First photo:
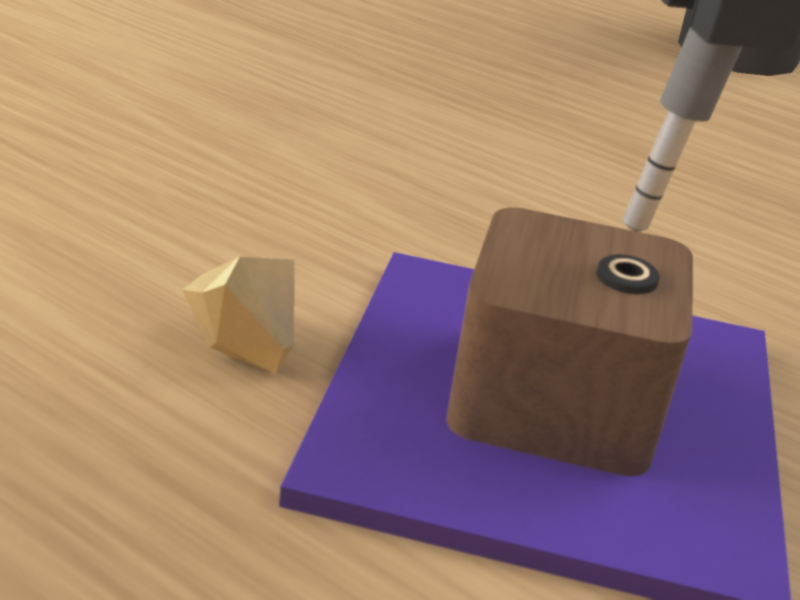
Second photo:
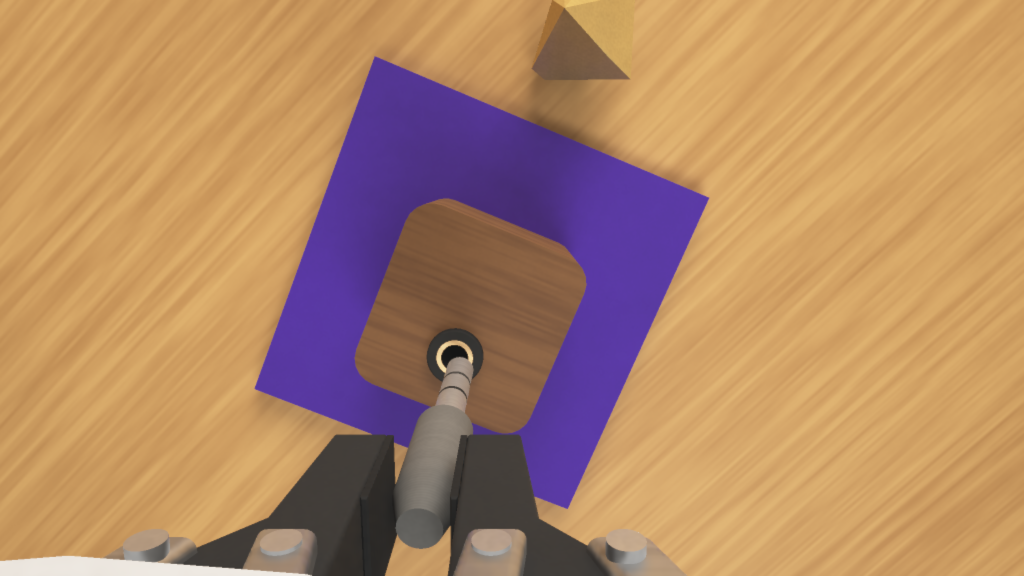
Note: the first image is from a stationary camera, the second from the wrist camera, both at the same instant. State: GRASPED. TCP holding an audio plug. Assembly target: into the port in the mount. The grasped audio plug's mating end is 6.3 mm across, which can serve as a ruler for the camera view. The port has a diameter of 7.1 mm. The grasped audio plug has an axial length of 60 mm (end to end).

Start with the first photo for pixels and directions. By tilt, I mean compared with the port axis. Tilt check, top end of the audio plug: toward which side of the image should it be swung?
Left
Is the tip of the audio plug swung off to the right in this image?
No.
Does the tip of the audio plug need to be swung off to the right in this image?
Yes.
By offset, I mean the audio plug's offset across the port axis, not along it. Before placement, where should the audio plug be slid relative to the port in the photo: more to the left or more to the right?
It should be slid more to the right.
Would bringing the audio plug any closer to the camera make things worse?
No
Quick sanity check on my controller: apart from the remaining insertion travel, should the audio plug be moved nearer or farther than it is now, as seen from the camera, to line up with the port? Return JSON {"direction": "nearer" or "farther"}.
{"direction": "nearer"}
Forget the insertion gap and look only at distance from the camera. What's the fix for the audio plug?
Move it toward the camera.
